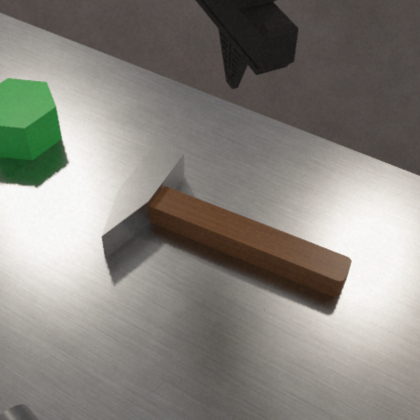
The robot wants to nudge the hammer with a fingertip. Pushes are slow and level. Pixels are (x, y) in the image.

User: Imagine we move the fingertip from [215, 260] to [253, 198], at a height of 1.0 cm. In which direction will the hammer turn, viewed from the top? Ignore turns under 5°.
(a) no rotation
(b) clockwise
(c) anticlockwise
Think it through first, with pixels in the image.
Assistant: In the image, it goes mostly up.
The center of mass is at [153, 196].
The push's line passes right of the center of mass.
Pushing up, right of the center of mass, turns it counterclockwise.
Answer: c
